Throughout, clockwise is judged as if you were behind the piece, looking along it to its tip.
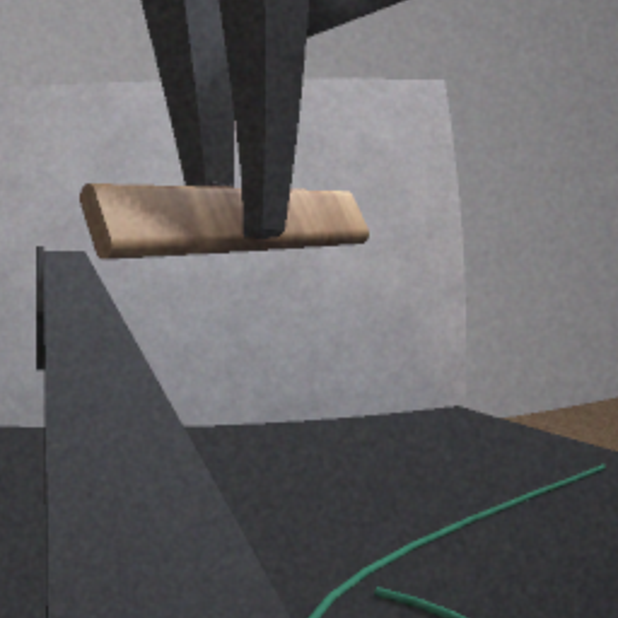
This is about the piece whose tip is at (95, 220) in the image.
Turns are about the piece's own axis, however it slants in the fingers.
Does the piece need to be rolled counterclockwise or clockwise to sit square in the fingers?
Counterclockwise
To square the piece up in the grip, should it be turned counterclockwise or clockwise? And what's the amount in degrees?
Counterclockwise, 23.1°
